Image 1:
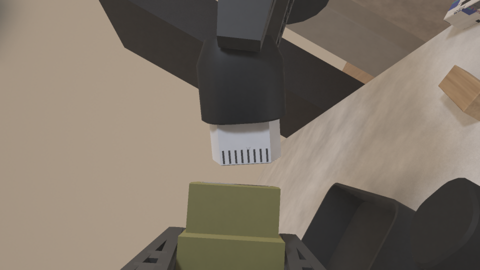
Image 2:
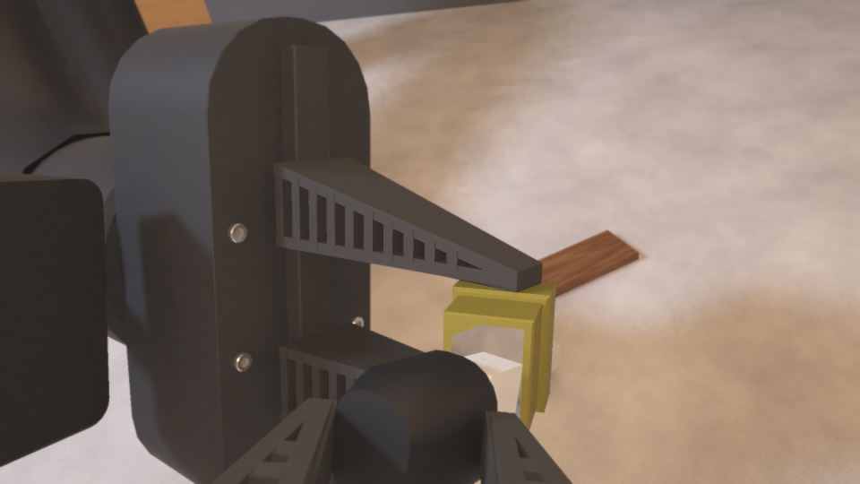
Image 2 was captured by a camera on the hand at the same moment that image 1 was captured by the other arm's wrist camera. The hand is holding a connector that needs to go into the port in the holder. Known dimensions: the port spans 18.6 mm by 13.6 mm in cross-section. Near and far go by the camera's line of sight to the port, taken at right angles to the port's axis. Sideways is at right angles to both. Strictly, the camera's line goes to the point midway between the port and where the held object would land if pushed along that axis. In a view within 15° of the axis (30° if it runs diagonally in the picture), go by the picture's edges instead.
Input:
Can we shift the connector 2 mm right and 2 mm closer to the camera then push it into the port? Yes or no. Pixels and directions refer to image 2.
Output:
No. That move goes the wrong way. Swing the connector's tail end 22 degrees right, pivoting on its tip. Roll it 4 degrees counterclockwise, as seen from its tail end. Shift the connector 2 mm left and 2 mm closer to the camera. Then slide it straight in.
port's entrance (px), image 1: (235, 184)
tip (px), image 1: (247, 157)
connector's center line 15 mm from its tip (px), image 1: (242, 102)
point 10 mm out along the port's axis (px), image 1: (237, 146)
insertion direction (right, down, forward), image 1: [-0.06, 0.99, -0.11]
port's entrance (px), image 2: (485, 372)
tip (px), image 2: (483, 402)
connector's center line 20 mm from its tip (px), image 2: (416, 430)
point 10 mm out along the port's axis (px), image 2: (474, 393)
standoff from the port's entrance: 7 mm
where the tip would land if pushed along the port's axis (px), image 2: (491, 386)
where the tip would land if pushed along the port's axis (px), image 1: (245, 184)
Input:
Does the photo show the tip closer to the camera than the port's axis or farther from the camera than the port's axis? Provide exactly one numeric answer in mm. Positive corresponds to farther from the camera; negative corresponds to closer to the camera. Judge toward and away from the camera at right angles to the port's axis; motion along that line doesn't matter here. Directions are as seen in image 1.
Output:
1
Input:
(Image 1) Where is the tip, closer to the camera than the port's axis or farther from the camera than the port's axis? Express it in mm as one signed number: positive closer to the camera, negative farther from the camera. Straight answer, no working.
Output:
-1
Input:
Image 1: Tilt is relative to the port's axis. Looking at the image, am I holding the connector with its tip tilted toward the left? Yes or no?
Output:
No
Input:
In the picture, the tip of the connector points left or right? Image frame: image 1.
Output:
right
